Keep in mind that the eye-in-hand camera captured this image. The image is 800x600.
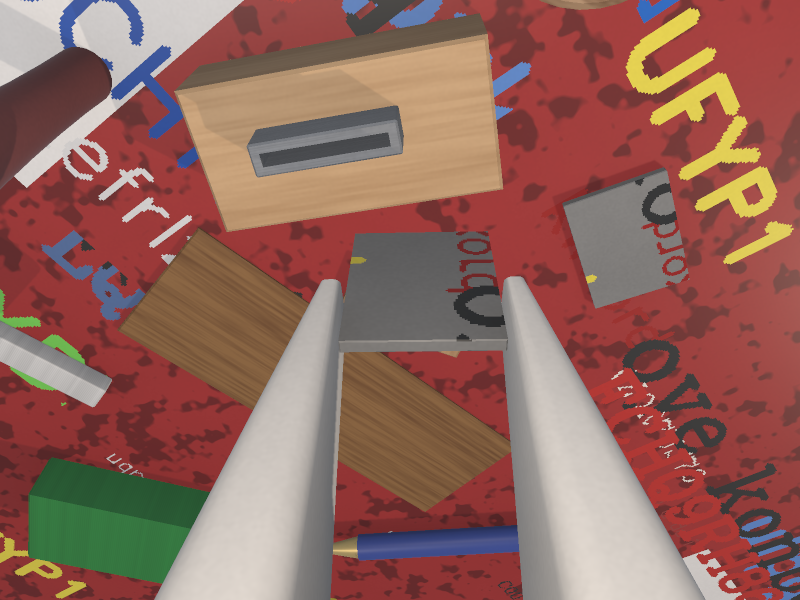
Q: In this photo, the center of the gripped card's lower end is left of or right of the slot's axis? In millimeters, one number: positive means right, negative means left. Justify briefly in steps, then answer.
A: Leading end at [421, 236], slot at [324, 150]
Gap along the axis ≈ 11.0 mm
Pushed straight in, it lands at [421, 209]
Its miss has a component of 103.1 px right
Scale that way ≈ 5.25 px/mm
Offset = 103.1 / 5.25 = 19.6 mm
Final answer: +19.6
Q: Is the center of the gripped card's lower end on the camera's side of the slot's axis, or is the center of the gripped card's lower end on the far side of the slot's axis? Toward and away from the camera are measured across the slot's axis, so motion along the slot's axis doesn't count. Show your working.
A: Leading end at [421, 236], slot at [324, 150]
Gap along the axis ≈ 11.0 mm
Pushed straight in, it lands at [421, 209]
Its miss has a component of 45.7 px away from the camera
Scale that way ≈ 4.84 px/mm
Offset = 45.7 / 4.84 = 9.4 mm
Final answer: far side
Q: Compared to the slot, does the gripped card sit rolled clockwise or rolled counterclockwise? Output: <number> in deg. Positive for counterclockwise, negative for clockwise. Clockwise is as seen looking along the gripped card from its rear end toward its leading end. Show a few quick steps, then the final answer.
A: Across its leading end, its midline runs from [355, 237] to [487, 235]
Matched to the slot, that would run from [357, 246] to [487, 227]
So it's rolled about 9° clockwise
Final answer: -9
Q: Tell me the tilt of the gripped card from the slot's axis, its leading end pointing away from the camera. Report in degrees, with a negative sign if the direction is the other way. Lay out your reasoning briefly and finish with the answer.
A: If it were straight, the gripped card would be seen about 29° from end-on
It's seen about 29° from end-on
Its rear end leans 29 - 29 = 0°
Final answer: 0
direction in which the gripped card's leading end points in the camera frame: [0.02, -0.57, 0.82]
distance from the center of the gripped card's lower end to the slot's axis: 21.8 mm
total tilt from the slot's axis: 0°
